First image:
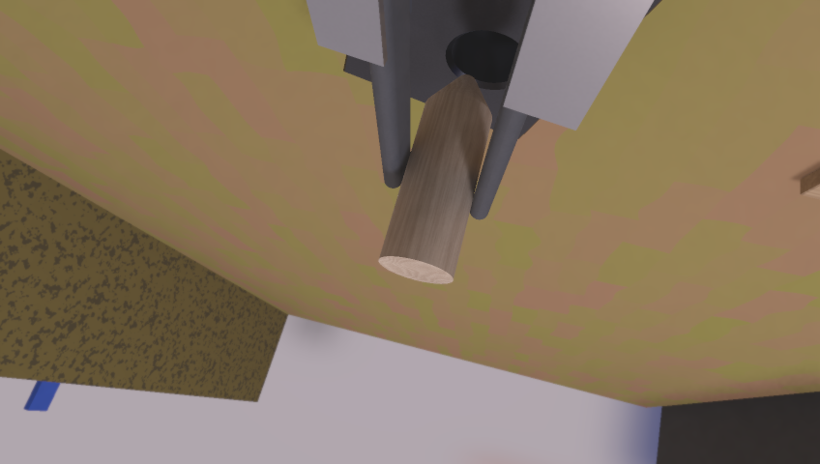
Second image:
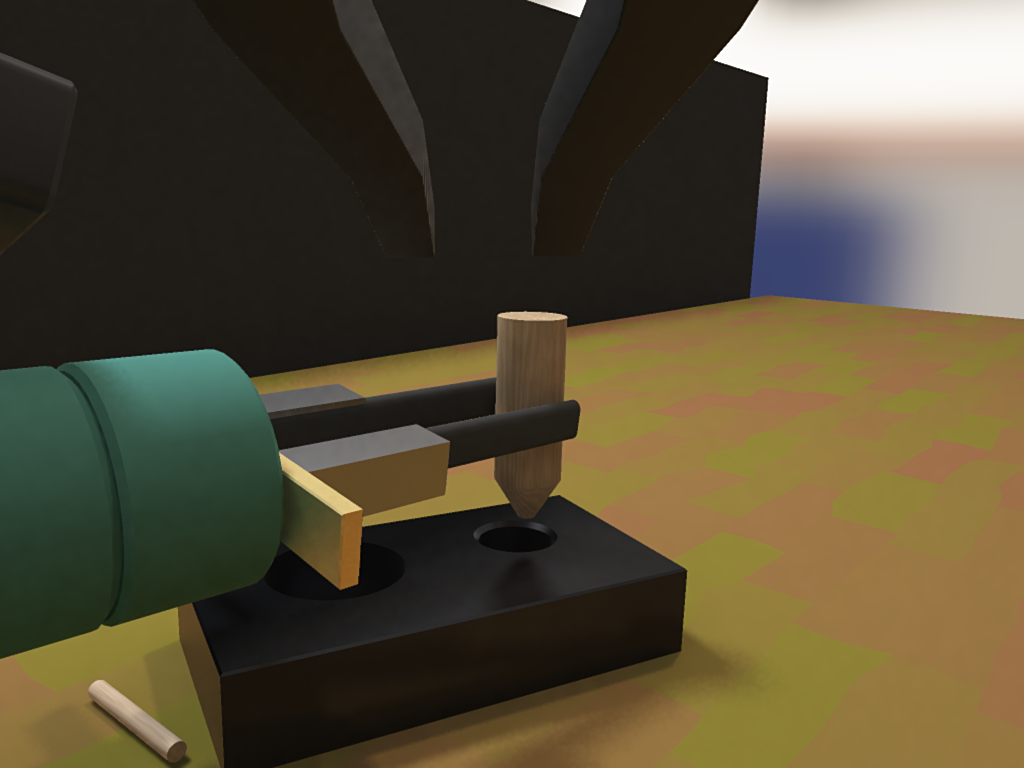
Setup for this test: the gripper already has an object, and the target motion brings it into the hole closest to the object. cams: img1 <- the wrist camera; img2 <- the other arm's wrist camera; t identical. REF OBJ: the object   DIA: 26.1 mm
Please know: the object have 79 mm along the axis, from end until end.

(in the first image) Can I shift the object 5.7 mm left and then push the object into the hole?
No. That move goes the wrong way. Move the object 5.7 mm right. Then push it straight in.
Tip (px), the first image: (467, 80)
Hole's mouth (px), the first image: (487, 62)
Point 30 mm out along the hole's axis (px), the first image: (470, 126)
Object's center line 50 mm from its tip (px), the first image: (436, 194)
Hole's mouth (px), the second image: (515, 535)
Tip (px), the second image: (526, 515)
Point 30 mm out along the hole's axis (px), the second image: (517, 463)
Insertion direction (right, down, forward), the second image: [-0.03, 0.98, 0.21]
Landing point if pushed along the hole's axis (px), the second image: (525, 539)
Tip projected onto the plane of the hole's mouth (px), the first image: (473, 59)
